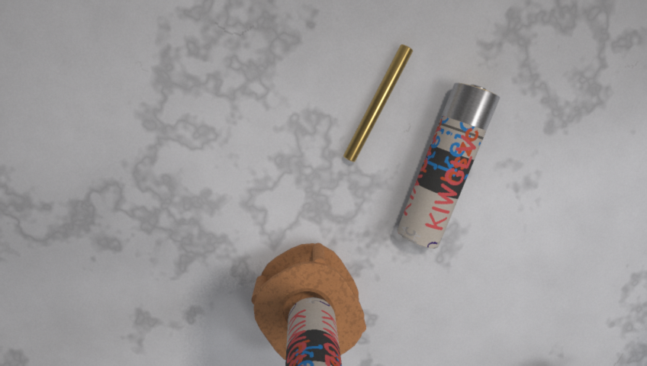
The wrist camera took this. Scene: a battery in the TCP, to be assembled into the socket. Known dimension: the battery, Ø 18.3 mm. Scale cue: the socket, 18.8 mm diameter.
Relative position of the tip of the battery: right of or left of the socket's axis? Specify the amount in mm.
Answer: Right, 2.0 mm
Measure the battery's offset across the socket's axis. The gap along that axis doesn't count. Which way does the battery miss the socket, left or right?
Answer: right
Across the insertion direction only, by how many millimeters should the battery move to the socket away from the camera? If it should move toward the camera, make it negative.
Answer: +1.0 mm
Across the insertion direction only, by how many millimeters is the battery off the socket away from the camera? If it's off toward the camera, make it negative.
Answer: -1.0 mm
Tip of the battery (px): (311, 318)
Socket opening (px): (306, 314)
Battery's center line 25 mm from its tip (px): (313, 358)
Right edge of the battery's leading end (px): (335, 317)
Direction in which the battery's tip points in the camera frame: [-0.06, -0.23, 0.97]
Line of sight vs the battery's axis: 30.7°
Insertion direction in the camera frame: [-0.05, -0.23, 0.97]
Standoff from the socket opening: 5.1 mm
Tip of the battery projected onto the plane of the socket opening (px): (311, 311)
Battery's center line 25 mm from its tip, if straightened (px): (312, 358)
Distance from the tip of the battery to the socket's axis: 2.3 mm
